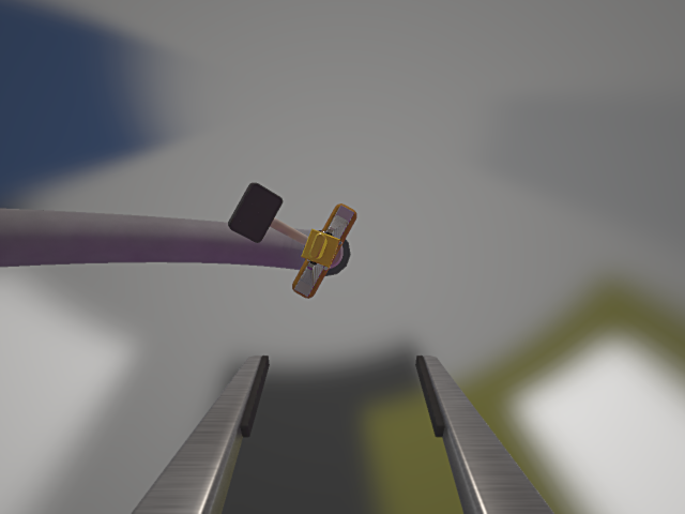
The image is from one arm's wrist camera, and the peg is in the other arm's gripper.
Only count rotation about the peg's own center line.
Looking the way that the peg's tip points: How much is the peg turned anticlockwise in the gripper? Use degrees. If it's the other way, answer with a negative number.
-8
